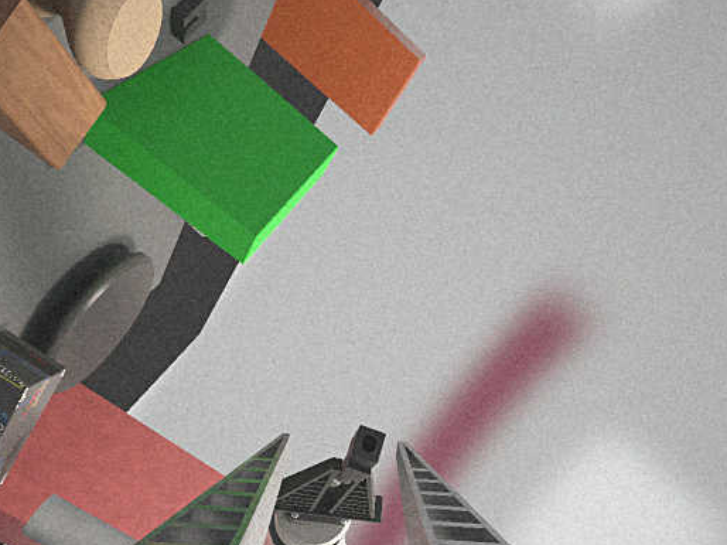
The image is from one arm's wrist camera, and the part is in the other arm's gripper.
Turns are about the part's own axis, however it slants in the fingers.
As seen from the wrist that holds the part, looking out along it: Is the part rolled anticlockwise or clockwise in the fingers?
anticlockwise

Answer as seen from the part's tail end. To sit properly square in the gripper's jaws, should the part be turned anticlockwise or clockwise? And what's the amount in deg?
clockwise, 11 degrees

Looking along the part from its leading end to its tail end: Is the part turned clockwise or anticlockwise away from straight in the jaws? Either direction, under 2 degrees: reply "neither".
clockwise
